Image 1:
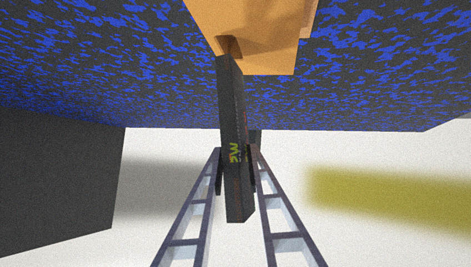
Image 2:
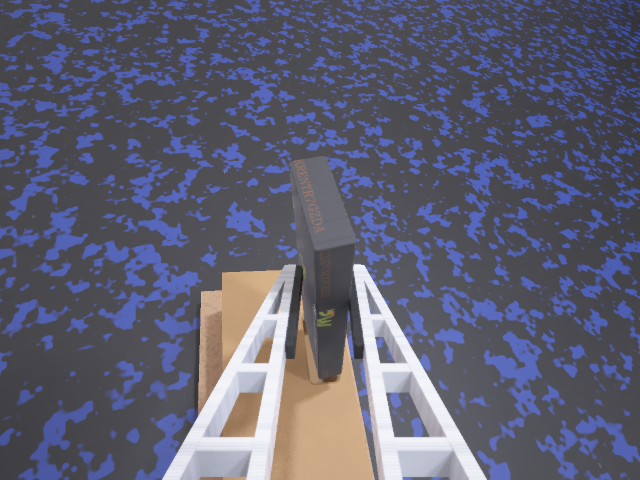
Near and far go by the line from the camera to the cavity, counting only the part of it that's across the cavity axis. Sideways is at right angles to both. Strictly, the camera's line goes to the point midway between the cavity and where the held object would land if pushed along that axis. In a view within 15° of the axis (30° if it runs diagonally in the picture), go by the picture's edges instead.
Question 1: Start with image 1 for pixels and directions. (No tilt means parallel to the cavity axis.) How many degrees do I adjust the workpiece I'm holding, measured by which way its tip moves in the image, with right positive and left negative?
9°

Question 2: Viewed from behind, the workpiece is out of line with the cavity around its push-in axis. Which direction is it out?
Counterclockwise

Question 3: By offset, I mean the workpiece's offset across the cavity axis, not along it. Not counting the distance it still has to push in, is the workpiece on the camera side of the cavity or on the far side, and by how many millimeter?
On the camera side, 3.6 mm.

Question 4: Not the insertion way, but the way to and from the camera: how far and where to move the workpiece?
3.6 mm farther from the camera

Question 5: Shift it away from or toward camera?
Away

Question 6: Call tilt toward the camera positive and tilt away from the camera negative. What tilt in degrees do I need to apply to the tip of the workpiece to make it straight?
+3°

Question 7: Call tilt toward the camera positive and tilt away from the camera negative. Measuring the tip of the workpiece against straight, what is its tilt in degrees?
-3°

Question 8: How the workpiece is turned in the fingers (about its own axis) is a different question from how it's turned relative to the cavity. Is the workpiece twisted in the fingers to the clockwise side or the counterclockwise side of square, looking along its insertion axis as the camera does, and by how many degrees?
the counterclockwise side, 14 degrees
